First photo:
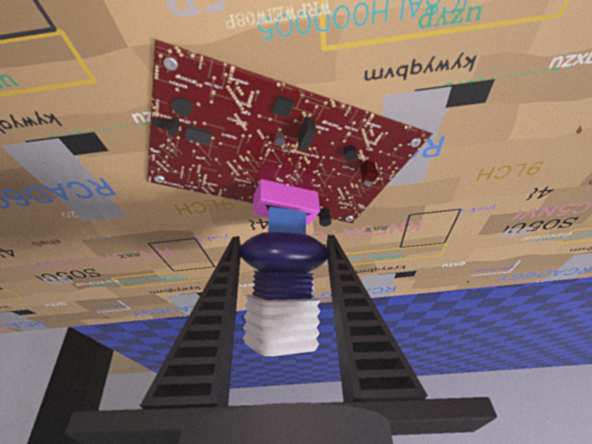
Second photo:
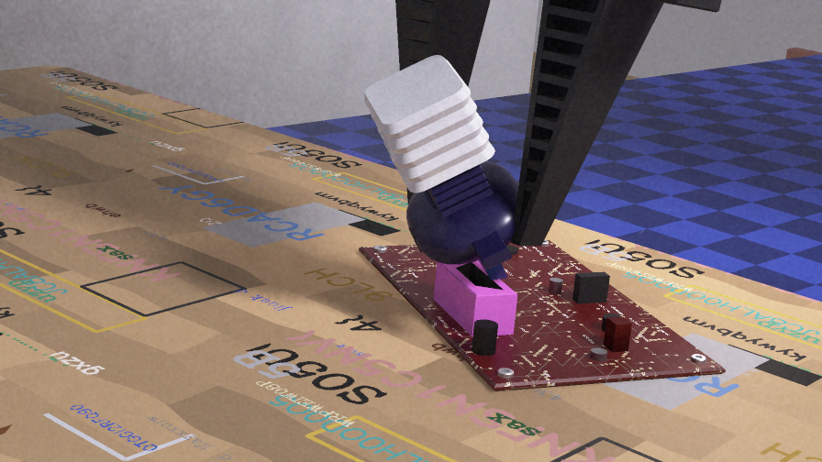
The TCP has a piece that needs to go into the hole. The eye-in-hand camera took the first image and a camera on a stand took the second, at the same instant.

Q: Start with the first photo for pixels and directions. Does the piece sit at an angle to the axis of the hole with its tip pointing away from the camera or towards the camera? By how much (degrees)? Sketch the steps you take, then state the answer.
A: If it were straight, the piece would be seen about 52° from end-on
It's seen about 82° from end-on
Its tail end leans 82 - 52 = 30° away from the camera, so its tip points towards the camera
So: towards, 30°

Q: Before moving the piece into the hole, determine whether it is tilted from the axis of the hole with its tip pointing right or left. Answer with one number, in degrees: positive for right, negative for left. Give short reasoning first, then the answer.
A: Tip at [286, 209]
50 mm back along its center line: [281, 318]
If it were straight, that would be at [291, 312]
The difference has a component of 11.2 px left
At about 2.39 px/mm, that's 11.2 / 2.39 = 4.7 mm
Its tail end leans asin(4.7 / 50) = 5° that way, so its tip points right
So: +5

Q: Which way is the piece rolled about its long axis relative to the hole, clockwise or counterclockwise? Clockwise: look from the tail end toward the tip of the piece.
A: clockwise

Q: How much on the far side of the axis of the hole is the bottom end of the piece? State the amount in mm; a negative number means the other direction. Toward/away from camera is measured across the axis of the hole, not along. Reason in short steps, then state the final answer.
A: The first photo: tip at [286, 209], hole at [286, 213]
The second photo: tip at [490, 265], hole at [476, 276]
Let g be the gap along the axis, d the offset away from the first photo's camera, and s the offset to the right in the first photo
s ≈ -0.1 mm
In the first photo it looks -1.6 mm out along the axis: 0.79 g + 0.61 d = -1.6
In the second photo it looks 3.5 mm out along the axis: 0.95 g - 0.24 d - 0.22 s = 3.5
Solving: g = 2.3 mm, d = -5.5 mm
So: -5.5

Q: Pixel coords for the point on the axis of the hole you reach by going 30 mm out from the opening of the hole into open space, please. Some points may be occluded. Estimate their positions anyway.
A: [289, 267]

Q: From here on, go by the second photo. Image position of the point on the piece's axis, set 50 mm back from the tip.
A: [429, 125]

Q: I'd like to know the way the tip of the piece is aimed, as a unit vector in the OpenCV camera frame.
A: [0.36, 0.77, 0.53]

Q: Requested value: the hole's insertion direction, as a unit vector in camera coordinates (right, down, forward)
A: [-0.08, 0.95, 0.30]

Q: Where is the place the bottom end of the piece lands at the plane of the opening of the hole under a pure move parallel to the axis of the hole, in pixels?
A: [489, 272]

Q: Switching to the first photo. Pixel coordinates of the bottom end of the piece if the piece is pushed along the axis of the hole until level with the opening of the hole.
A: [286, 205]

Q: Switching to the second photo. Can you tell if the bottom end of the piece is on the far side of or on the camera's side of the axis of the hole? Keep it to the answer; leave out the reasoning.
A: far side

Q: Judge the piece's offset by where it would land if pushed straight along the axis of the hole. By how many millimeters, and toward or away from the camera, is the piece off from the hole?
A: 4.2 mm away from the camera.

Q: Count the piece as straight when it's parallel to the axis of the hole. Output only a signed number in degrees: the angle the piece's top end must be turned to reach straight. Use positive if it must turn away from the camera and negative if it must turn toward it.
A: 19

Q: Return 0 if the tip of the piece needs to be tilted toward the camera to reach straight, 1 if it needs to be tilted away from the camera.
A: 0
